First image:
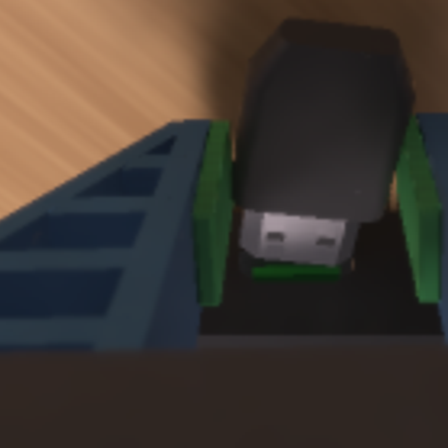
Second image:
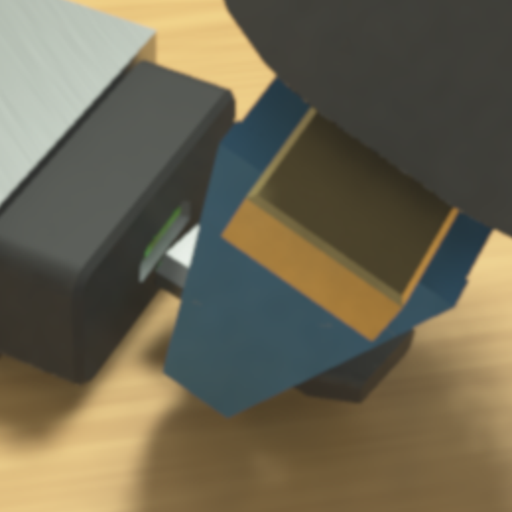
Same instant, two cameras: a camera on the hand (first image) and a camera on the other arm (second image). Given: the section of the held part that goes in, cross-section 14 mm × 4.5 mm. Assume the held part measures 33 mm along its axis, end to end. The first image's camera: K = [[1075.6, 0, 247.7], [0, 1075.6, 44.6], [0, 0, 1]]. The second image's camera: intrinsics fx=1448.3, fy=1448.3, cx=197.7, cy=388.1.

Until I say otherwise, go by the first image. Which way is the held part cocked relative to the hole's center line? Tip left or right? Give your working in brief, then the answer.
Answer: Tip at (295, 249)
30 mm back along its center line: (335, 57)
If it were straight, that would be at (285, 64)
The difference has a component of 51.0 px right
At about 9.25 px/mm, that's 51.0 / 9.25 = 5.5 mm
Its rear end leans asin(5.5 / 30) = 11° that way, so its tip points left
Final answer: left
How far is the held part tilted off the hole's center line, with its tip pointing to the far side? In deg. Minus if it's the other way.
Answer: -3
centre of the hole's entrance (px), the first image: (296, 266)
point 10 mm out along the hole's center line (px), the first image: (293, 212)
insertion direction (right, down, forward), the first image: [0.06, 0.78, 0.62]
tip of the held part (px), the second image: (186, 244)
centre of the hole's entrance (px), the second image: (166, 236)
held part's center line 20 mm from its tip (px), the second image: (305, 317)
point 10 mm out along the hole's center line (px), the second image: (231, 261)
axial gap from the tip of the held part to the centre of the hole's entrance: 3.1 mm
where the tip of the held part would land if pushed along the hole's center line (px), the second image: (166, 236)
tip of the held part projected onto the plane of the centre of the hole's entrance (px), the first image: (296, 266)
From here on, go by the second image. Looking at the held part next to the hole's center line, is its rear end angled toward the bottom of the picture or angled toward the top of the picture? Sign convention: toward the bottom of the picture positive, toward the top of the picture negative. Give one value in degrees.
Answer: 10
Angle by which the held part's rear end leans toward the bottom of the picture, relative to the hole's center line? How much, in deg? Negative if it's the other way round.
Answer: 10
